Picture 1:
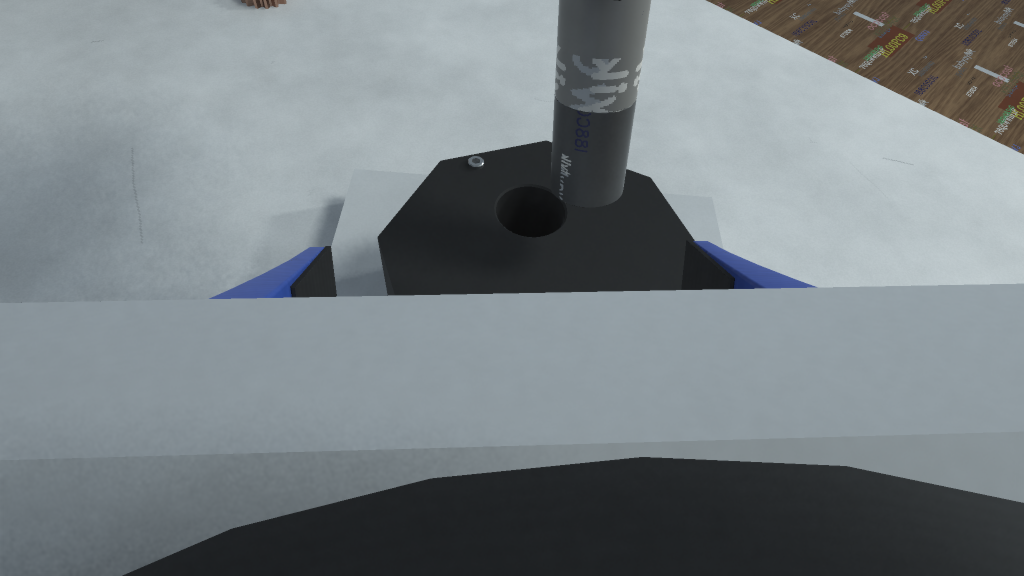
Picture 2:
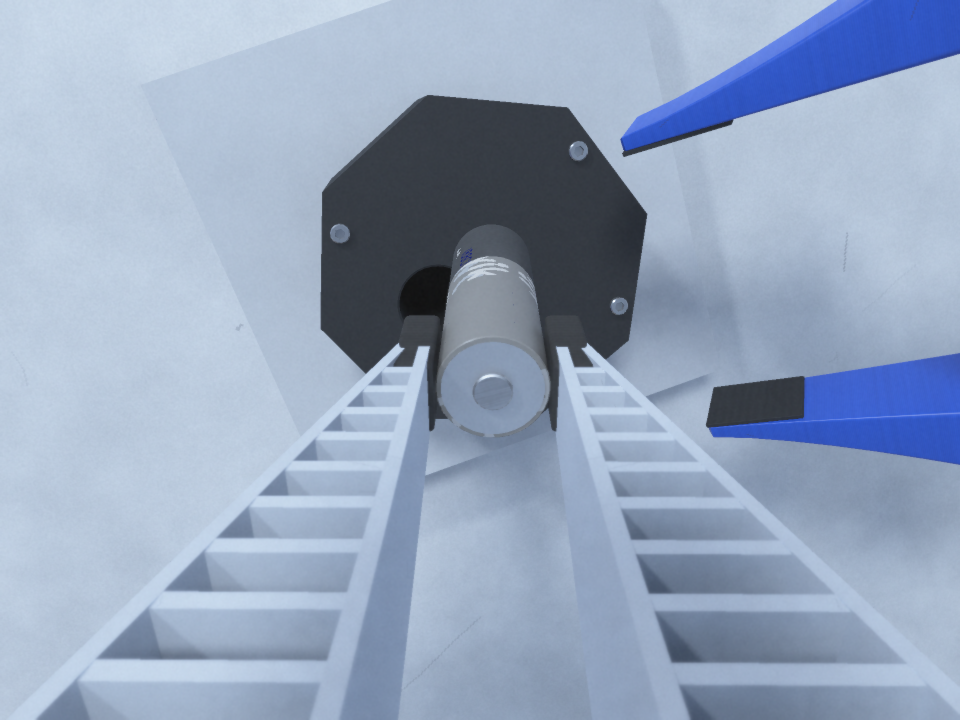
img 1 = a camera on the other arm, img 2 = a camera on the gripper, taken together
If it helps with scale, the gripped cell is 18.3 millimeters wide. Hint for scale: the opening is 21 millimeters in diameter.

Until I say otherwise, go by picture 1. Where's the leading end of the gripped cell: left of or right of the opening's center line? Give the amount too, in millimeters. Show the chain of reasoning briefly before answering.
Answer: Tip at [586, 187], opening at [530, 209]
Gap along the axis ≈ 25.3 mm
Pushed straight in, it lands at [571, 252]
Its miss has a component of 47.5 px right
Scale that way ≈ 3.41 px/mm
Offset = 47.5 / 3.41 = 13.9 mm
=> Right, 13.9 mm
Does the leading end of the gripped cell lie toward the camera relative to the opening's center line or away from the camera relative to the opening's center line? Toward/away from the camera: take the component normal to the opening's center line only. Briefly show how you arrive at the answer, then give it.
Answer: Picture 1: tip at [586, 187], opening at [530, 209]
Picture 2: tip at [491, 261], opening at [437, 304]
Let g be the gap along the axis, d the offset away from picture 1's camera, and s the offset to the right in picture 1
s ≈ 13.9 mm
In picture 1 it looks 7.2 mm out along the axis: 0.7 g + 0.72 d - 0.04 s = 7.2
In picture 2 it looks 15.5 mm across the axis (right is positive): -0.99 d + 0.13 s = 15.5
Solving: g = 25.3 mm, d = -13.8 mm
=> Toward
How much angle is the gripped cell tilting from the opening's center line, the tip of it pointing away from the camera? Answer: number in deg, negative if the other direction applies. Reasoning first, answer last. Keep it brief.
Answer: If it were straight, the gripped cell would be seen about 47° from end-on
It's seen about 57° from end-on
Its back end leans 57 - 47 = 10° away from the camera, so its tip points toward the camera
=> -10
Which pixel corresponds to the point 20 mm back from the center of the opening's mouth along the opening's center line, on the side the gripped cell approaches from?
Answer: [537, 158]
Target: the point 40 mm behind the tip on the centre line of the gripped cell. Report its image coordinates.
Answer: [602, 23]
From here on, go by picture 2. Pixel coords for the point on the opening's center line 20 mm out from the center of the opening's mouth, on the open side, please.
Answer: [444, 323]
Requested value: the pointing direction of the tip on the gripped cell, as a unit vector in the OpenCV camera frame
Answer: [0.01, -0.43, 0.90]
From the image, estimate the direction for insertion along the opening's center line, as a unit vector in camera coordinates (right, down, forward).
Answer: [-0.14, -0.31, 0.94]
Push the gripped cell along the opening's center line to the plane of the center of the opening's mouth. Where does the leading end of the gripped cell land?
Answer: [476, 244]
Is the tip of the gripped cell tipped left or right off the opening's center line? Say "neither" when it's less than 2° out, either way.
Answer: Right
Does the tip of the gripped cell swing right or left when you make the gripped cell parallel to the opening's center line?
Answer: Left
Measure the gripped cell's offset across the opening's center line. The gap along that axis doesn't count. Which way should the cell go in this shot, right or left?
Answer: It should go left.
